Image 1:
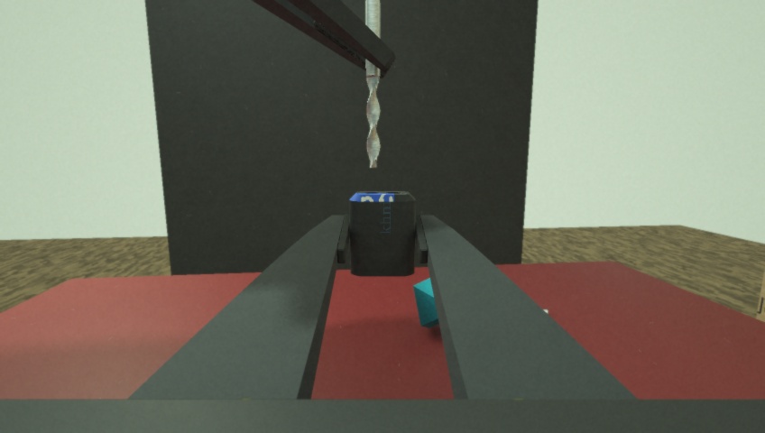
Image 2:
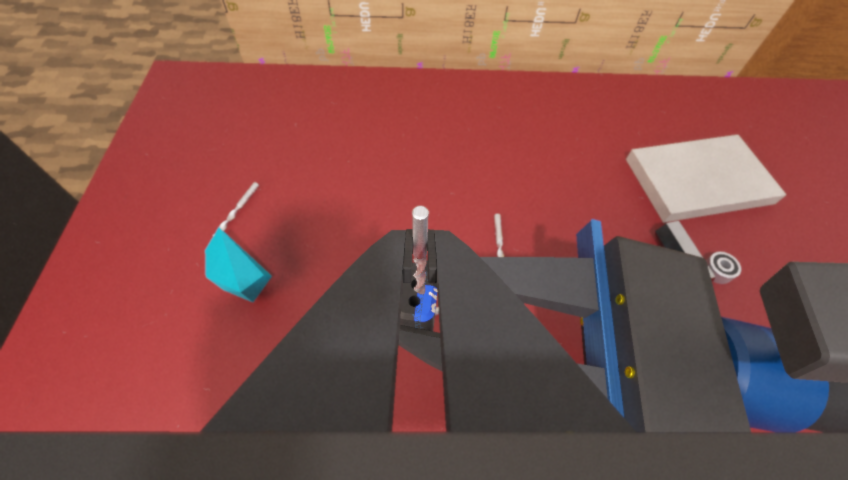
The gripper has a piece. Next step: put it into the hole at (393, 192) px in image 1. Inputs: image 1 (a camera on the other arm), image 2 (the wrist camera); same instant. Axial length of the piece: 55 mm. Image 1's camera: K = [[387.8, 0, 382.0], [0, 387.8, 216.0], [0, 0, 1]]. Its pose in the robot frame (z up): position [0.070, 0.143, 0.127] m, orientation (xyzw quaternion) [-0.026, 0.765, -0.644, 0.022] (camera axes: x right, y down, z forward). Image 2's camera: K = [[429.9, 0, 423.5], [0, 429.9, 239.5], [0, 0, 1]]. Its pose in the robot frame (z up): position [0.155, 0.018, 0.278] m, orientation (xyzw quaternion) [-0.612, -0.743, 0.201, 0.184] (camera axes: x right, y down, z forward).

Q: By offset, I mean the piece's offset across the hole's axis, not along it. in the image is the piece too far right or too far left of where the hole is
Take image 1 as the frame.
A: too far left

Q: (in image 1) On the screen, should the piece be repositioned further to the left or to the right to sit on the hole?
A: It should be repositioned further to the right.

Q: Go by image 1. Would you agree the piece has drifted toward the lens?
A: Yes

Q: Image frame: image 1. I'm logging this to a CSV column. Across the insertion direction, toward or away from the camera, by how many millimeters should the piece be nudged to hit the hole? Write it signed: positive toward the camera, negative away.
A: -2.1

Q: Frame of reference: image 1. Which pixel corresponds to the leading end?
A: (373, 167)

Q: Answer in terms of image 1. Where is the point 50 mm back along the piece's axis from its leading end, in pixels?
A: (372, 14)

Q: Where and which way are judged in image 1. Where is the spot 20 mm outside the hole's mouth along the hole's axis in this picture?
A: (393, 136)

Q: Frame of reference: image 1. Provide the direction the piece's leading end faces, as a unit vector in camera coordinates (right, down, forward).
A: [0.00, 0.99, 0.15]

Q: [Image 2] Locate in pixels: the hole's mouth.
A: (416, 284)

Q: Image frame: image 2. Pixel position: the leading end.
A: (419, 290)

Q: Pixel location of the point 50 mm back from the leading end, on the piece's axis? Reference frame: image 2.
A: (420, 220)

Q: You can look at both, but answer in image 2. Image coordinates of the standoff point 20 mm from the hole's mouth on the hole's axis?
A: (416, 261)

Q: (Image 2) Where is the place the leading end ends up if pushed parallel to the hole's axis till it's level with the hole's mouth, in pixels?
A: (419, 300)

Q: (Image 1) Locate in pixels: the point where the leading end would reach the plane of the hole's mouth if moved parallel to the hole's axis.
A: (373, 193)

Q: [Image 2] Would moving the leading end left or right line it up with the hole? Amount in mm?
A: left, 1.2 mm

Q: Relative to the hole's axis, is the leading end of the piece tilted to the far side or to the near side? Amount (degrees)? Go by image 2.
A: 0°
